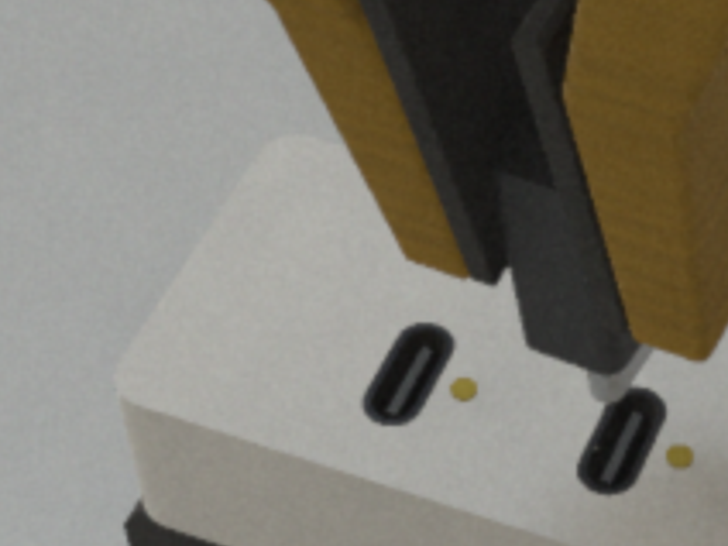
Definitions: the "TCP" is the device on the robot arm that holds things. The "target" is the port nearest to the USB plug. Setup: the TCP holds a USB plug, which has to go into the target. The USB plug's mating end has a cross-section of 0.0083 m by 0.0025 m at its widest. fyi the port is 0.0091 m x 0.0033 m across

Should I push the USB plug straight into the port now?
Not yet. Tilt the USB plug's tail end 7.4° right, pivoting on its tip. Twist it 8.4° counterclockwise, as seen from its tail end. Then guide it straight in.
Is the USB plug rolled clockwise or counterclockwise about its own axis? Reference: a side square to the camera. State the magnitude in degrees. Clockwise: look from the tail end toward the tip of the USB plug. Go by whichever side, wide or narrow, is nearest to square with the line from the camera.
35.6° clockwise
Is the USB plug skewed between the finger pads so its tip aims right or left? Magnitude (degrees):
Unclear from this view: probably between 9.0° left and 22.0° right. I'd look again from closer, or from another side.
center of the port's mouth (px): [622, 440]
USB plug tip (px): [628, 361]
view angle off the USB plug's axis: 40.0°
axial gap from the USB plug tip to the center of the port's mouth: 9.3 mm
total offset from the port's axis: 0.3 mm
